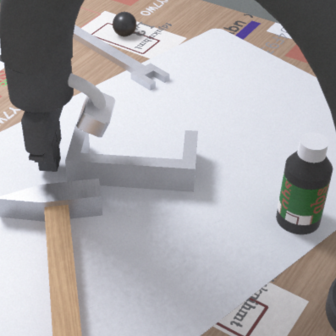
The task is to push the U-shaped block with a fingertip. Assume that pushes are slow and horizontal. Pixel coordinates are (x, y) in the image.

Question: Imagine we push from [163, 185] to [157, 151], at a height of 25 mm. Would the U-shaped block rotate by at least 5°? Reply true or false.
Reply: true
